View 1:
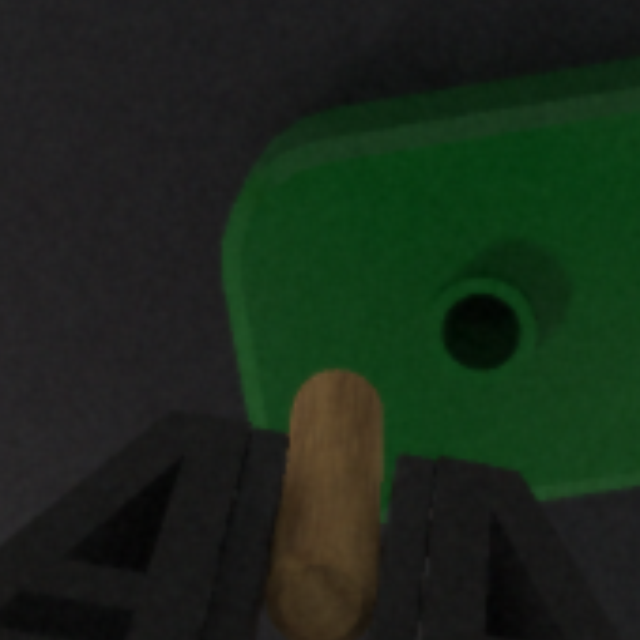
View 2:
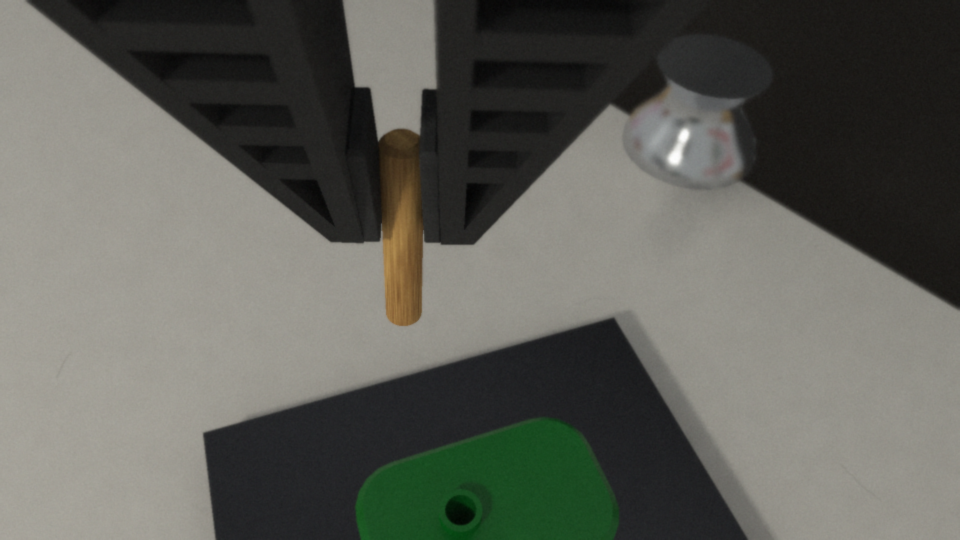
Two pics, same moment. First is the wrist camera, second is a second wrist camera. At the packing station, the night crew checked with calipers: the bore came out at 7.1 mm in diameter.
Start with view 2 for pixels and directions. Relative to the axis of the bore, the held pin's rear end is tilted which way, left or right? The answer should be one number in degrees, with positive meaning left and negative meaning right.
-2
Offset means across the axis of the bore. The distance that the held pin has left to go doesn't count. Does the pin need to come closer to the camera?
Yes.
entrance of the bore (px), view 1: (481, 331)
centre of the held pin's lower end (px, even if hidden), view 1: (337, 410)
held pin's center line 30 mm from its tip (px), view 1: (324, 559)
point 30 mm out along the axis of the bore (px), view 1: (480, 423)
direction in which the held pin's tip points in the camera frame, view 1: [0.04, -0.13, 0.99]
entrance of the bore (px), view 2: (460, 509)
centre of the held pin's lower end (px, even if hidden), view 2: (403, 314)
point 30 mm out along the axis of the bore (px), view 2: (463, 448)
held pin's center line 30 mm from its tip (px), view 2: (402, 179)
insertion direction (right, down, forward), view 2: [-0.04, 0.66, 0.75]
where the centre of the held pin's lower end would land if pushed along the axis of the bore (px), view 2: (414, 476)
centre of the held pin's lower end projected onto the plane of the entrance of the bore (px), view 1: (376, 224)
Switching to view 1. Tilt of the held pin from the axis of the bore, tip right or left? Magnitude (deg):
left, 2°
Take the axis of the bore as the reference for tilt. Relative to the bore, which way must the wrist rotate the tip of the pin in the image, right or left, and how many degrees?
Right, 2 degrees
